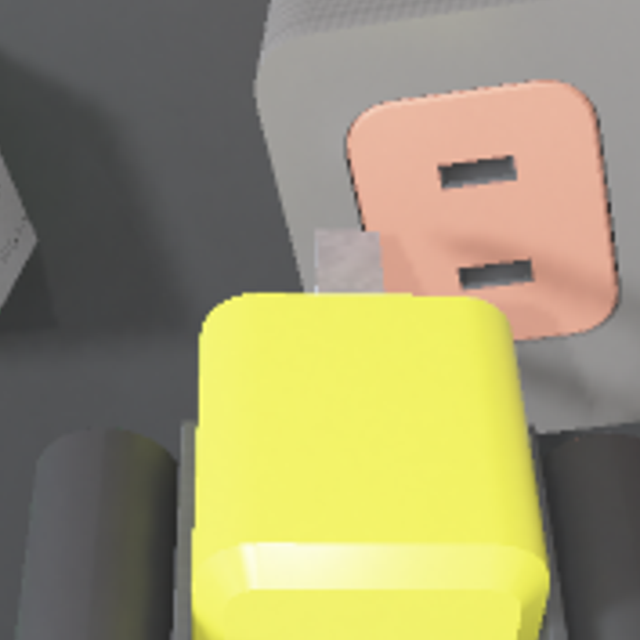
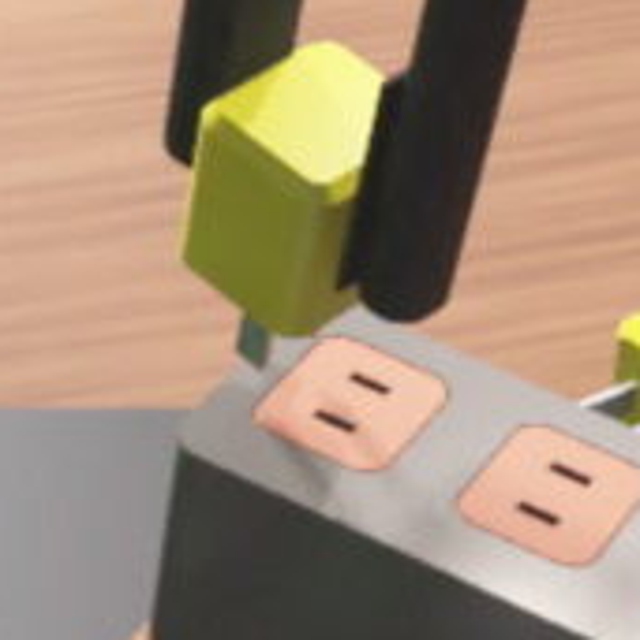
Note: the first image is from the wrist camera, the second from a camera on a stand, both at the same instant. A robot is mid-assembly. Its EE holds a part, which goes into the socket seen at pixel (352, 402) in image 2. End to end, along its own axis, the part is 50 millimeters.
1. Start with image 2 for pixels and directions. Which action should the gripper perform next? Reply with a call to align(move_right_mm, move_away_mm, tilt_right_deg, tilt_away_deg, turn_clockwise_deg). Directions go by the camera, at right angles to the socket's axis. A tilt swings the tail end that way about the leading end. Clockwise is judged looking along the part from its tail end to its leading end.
align(14.2, -4.5, -1, 7, -14)
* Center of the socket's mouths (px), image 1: (487, 224)
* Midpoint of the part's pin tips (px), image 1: (343, 282)
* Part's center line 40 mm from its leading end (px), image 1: (360, 595)
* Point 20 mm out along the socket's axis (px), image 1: (491, 345)
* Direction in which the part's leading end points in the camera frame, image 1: [0.00, -0.65, 0.76]
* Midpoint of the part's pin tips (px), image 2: (276, 344)
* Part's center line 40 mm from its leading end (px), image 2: (314, 160)
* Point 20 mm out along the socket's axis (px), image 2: (372, 305)
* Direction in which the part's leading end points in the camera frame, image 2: [-0.14, 0.56, 0.82]
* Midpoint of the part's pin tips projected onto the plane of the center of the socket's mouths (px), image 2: (272, 370)
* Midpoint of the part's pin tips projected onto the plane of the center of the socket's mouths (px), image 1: (345, 251)
